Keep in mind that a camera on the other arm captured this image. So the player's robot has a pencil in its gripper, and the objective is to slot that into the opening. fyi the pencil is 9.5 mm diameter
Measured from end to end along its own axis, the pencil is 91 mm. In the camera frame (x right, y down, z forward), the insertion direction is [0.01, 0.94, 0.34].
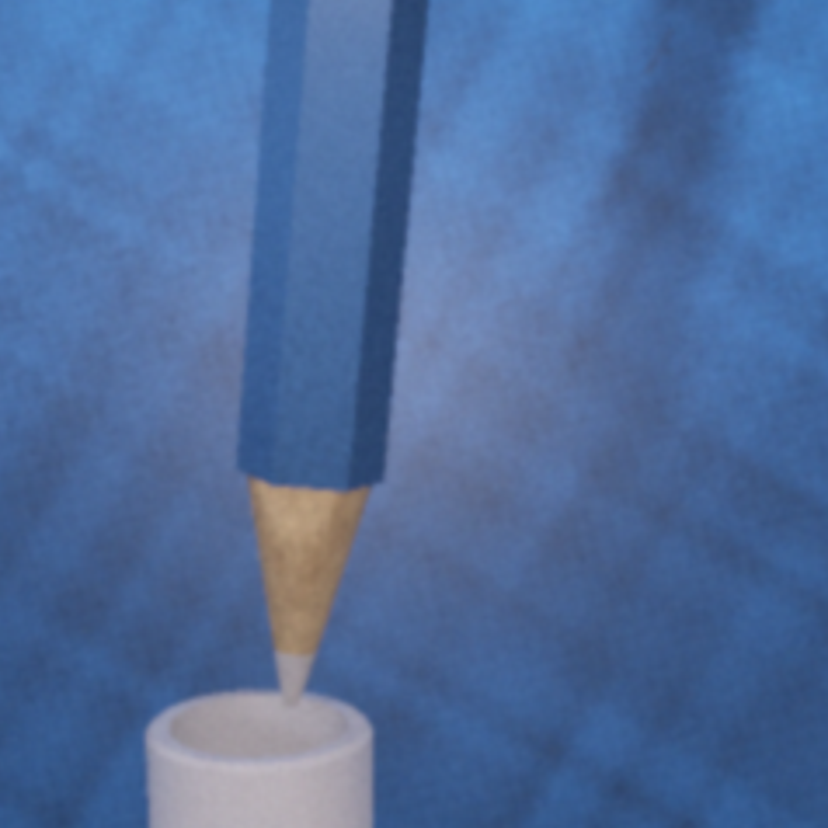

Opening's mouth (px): [258, 725]
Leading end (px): [290, 705]
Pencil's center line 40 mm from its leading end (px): [343, 75]
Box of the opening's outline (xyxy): [168, 695, 348, 757]
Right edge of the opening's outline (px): [348, 723]
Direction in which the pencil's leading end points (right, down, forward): [-0.09, 0.95, 0.30]

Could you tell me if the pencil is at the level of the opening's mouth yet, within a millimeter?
Yes
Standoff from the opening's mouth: 0.2 mm
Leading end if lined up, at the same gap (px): [258, 722]
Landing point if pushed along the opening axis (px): [290, 707]

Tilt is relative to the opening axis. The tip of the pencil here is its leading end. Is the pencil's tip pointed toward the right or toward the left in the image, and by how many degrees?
Toward the left, 6°

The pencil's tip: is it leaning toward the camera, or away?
toward

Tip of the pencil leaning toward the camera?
Yes

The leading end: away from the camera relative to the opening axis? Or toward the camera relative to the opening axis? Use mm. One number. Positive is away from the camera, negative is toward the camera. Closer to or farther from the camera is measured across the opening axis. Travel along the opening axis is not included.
3.1

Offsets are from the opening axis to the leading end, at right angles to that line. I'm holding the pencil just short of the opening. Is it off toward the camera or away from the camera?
It's off away from the camera.
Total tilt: 6°
